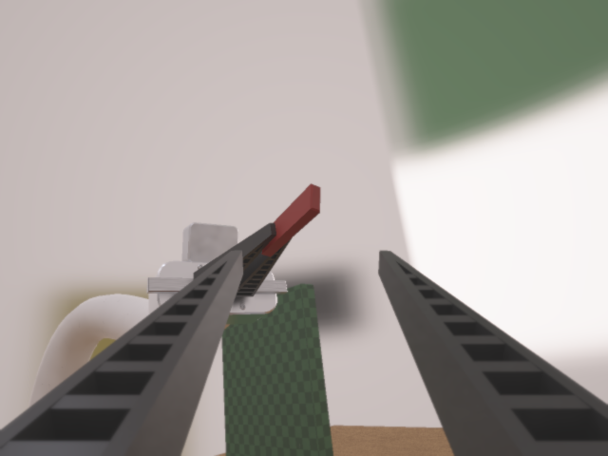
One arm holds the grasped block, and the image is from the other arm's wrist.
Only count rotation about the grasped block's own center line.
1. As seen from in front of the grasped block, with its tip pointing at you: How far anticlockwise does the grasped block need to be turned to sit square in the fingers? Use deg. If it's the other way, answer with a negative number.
13
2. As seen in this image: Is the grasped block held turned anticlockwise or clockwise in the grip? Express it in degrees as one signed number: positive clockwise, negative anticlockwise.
13
